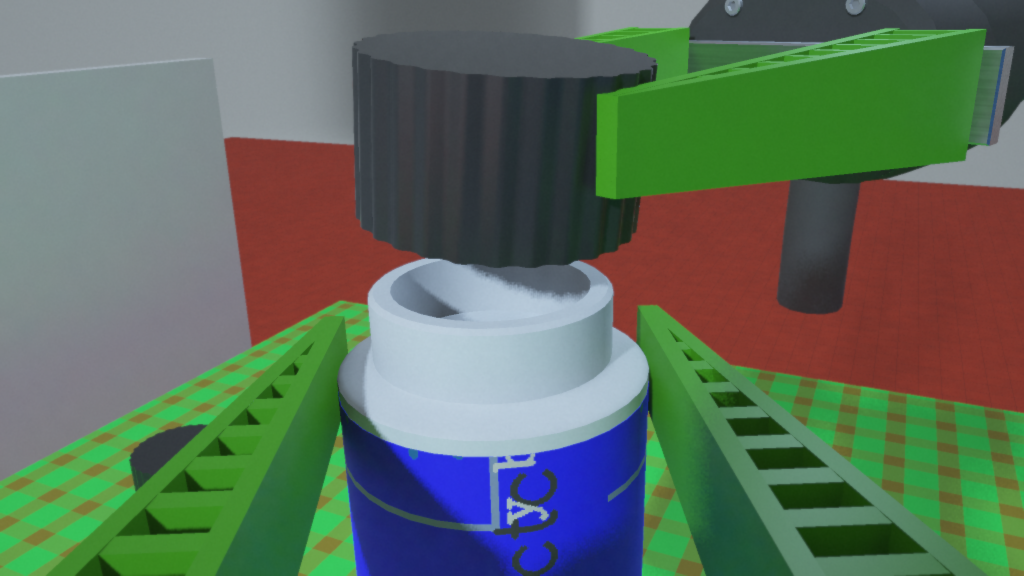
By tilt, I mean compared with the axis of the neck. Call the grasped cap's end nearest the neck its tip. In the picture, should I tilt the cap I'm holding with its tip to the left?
No
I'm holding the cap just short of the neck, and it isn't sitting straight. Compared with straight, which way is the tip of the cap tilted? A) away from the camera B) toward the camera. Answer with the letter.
A
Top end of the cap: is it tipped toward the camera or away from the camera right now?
toward
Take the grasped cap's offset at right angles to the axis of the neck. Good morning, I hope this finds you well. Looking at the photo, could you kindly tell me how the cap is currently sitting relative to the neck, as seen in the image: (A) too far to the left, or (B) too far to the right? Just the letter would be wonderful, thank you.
B
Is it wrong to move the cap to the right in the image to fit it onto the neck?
Yes
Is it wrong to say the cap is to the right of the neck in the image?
No
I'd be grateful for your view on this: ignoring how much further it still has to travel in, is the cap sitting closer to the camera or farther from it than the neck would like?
farther
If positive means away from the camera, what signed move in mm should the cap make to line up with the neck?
-3.1 mm
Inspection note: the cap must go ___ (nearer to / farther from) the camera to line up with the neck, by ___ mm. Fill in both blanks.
Nearer to, 3.1 mm
